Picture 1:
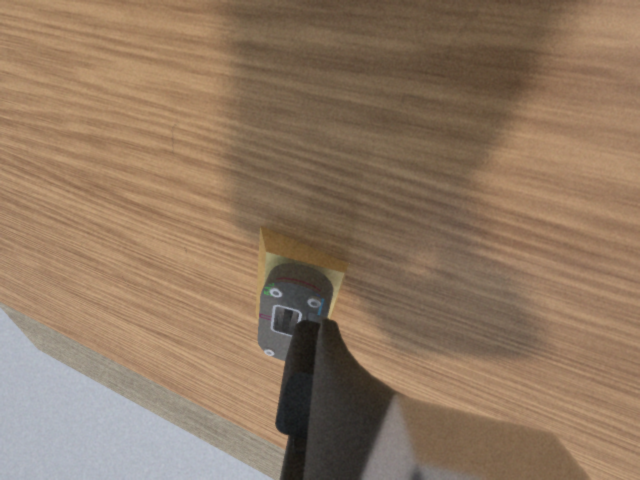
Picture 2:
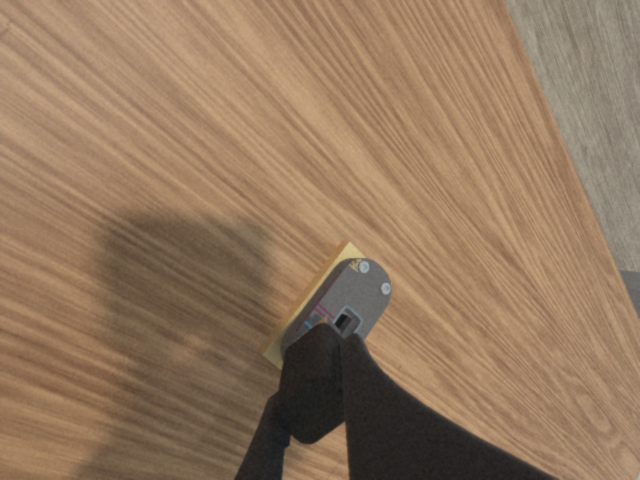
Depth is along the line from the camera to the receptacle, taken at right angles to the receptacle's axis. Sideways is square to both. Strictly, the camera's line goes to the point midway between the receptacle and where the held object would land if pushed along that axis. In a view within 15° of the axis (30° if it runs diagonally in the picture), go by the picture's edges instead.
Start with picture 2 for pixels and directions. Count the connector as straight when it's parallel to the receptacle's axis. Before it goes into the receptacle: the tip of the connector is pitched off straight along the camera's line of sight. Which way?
Away from the lens

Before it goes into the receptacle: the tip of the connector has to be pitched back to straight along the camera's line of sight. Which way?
Toward the lens

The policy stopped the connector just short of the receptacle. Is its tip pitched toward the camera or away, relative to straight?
Its tip is pitched away from the camera.

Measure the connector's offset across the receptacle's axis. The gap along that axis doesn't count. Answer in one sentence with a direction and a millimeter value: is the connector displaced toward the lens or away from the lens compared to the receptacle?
It is displaced 12 mm toward the lens.

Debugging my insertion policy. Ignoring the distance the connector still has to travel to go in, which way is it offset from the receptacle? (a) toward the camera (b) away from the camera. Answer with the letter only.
a

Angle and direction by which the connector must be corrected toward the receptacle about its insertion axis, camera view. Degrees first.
4° counterclockwise

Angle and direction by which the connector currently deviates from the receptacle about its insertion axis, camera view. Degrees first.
4° clockwise

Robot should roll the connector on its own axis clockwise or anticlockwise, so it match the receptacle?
anticlockwise

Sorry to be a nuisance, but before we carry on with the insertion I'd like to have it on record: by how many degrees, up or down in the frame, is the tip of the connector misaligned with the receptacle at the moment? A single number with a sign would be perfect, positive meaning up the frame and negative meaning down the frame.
+26°

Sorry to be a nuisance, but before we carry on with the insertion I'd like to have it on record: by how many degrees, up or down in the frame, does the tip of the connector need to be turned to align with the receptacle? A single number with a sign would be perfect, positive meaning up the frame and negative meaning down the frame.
-26°

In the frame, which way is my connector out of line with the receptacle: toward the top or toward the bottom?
bottom
